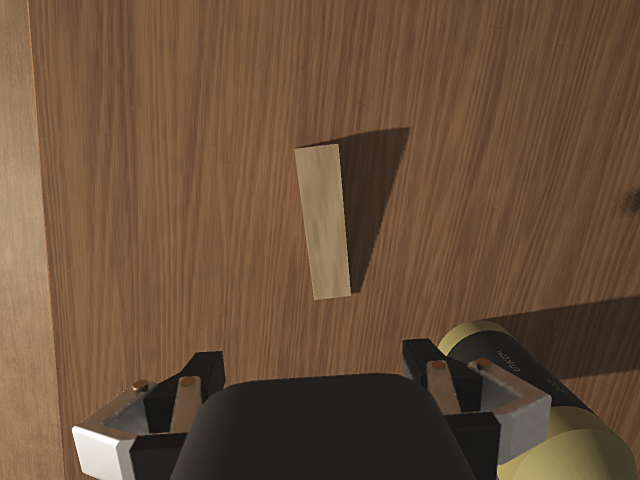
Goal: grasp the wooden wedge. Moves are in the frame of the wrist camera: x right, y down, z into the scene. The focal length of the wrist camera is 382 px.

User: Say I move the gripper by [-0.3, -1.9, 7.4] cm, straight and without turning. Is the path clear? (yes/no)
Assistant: yes
